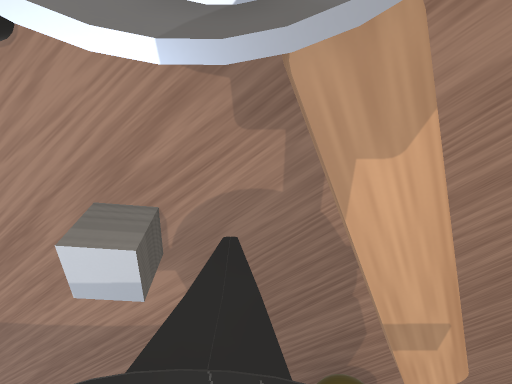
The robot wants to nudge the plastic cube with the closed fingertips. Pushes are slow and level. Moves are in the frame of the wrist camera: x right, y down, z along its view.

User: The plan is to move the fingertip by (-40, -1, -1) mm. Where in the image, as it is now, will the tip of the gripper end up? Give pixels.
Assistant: (132, 237)

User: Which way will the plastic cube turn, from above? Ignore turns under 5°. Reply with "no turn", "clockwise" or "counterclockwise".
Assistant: counterclockwise
